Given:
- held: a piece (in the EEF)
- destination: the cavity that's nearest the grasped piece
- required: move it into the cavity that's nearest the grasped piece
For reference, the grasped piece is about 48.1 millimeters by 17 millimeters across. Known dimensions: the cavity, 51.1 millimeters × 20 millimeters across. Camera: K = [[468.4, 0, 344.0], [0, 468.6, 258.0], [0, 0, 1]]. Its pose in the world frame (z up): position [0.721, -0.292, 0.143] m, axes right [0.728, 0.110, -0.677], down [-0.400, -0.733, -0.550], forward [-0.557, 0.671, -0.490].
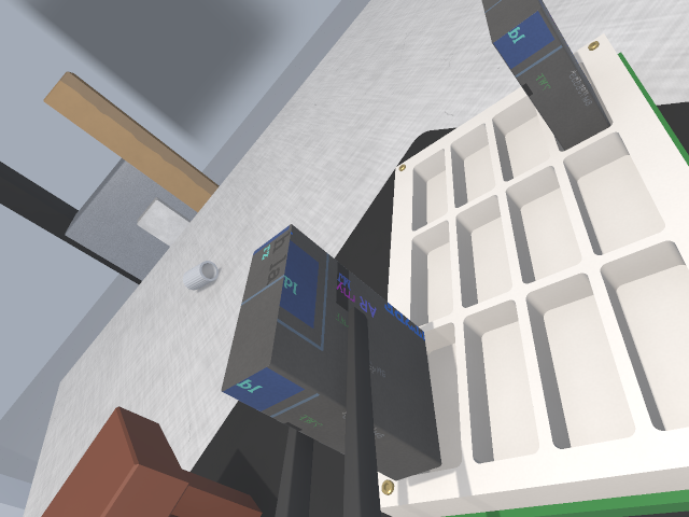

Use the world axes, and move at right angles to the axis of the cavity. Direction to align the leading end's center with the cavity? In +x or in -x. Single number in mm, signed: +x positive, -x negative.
+3.5
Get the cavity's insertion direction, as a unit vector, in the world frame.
[0.00, 0.00, -1.00]
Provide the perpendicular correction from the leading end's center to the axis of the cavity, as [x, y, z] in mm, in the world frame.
[3.5, 4.5, 0.0]
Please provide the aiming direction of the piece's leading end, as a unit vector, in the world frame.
[-0.01, 0.00, -1.00]
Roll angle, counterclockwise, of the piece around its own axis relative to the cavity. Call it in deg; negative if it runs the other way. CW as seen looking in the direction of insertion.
+7
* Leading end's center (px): [410, 399]
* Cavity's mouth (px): [432, 392]
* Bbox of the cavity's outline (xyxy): [406, 320, 462, 476]
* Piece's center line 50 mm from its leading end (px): [301, 325]
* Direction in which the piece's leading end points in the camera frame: [0.67, 0.55, 0.50]
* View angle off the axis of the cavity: 43 deg
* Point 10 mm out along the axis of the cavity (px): [414, 380]
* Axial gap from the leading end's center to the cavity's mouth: 7.4 mm
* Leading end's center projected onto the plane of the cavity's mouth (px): [423, 408]
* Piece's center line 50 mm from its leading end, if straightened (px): [299, 325]
